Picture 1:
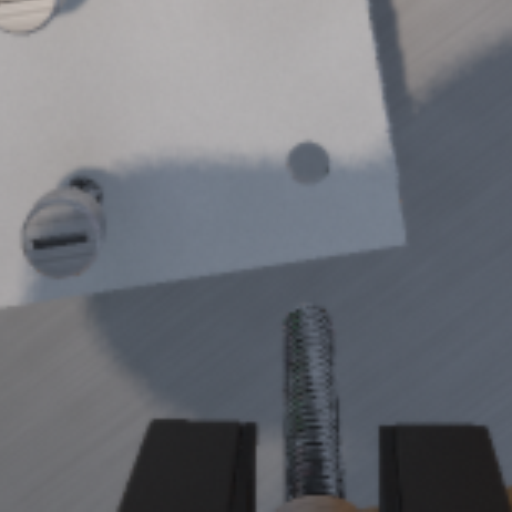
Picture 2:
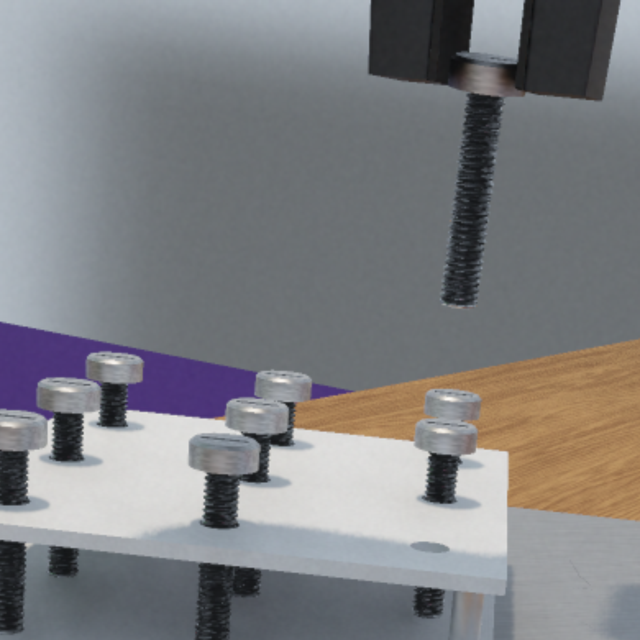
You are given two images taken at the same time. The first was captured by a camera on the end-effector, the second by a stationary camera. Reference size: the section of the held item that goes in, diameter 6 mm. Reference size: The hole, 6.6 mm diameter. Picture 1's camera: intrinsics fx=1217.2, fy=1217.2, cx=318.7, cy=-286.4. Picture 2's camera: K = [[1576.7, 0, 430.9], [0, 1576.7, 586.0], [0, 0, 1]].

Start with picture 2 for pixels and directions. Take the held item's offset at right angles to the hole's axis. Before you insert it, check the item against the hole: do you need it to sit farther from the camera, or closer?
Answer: Farther
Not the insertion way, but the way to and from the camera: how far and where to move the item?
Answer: 3.9 mm farther from the camera
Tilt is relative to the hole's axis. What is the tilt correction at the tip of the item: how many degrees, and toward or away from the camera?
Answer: 8.3° toward the camera
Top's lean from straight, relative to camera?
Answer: 8.3° toward the camera.
